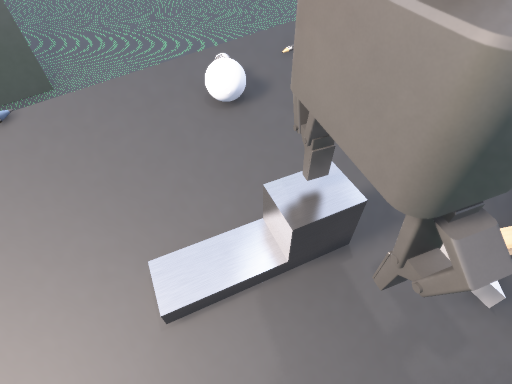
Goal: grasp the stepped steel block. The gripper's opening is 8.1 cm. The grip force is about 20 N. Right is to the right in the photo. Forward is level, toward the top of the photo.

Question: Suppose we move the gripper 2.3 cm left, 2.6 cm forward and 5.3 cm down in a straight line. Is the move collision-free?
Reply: No.
